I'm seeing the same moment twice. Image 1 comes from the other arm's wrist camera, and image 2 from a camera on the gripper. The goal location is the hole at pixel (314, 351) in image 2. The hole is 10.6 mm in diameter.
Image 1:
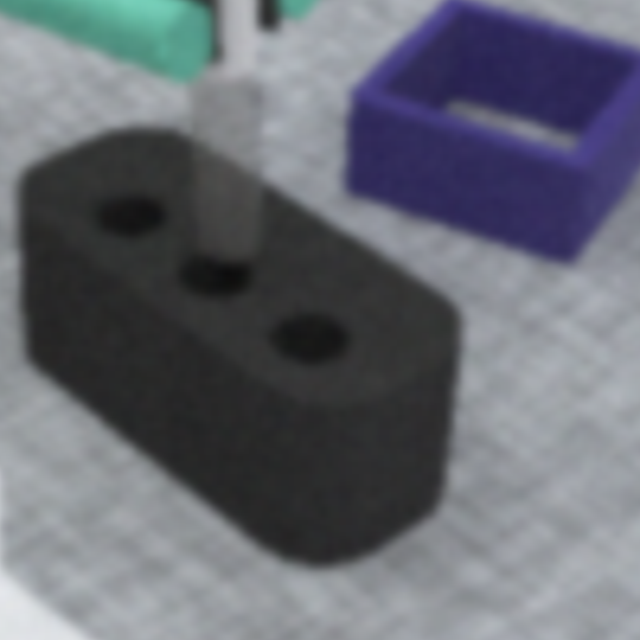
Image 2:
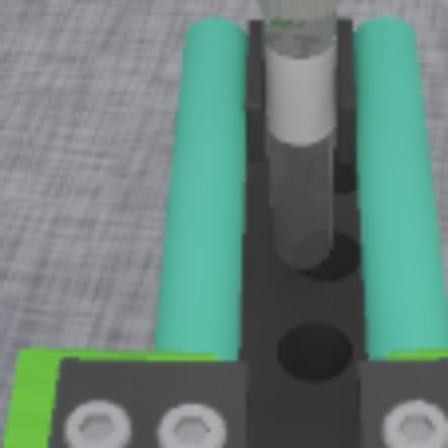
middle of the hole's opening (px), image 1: (130, 215)
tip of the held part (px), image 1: (232, 259)
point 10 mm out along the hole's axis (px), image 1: (130, 155)
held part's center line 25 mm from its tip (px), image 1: (224, 98)
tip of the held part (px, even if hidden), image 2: (302, 257)
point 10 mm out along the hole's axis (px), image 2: (314, 307)
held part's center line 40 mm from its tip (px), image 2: (300, 63)
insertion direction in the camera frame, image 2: [0.01, 0.83, 0.55]
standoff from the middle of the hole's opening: 0.2 mm
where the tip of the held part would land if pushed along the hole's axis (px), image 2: (302, 258)
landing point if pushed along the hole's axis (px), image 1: (232, 260)
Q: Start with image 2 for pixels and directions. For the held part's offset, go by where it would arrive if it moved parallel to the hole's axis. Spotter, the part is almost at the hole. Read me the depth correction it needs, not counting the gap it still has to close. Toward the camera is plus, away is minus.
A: +17.6 mm
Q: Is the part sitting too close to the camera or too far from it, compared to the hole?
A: Too far
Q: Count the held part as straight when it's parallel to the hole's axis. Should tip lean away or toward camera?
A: toward
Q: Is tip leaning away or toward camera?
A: away
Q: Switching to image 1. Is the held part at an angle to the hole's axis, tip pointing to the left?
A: no
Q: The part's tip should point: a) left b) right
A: a
